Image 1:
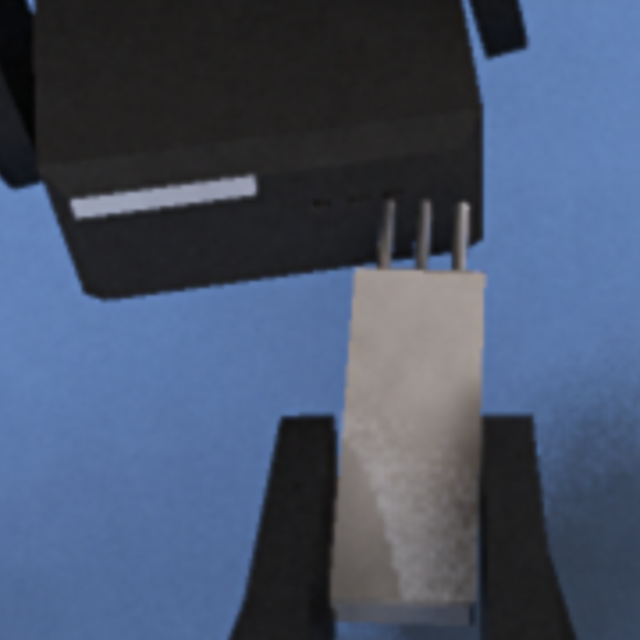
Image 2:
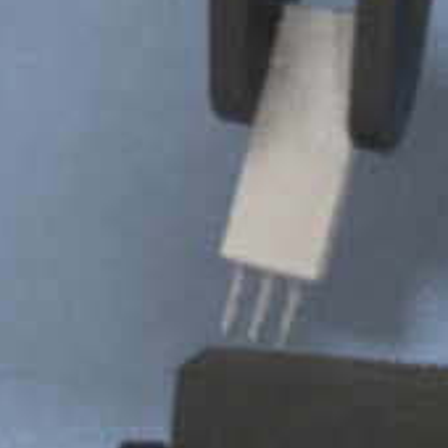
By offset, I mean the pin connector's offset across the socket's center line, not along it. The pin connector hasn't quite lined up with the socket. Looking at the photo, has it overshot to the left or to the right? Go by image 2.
It has overshot to the left.
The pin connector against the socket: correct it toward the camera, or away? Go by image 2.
toward the camera
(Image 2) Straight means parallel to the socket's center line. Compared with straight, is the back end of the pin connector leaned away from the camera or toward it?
Toward the camera
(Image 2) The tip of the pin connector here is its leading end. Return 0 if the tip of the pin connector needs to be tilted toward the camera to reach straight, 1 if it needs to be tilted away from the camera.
0
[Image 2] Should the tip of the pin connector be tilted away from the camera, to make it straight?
No
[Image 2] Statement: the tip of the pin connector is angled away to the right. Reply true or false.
false
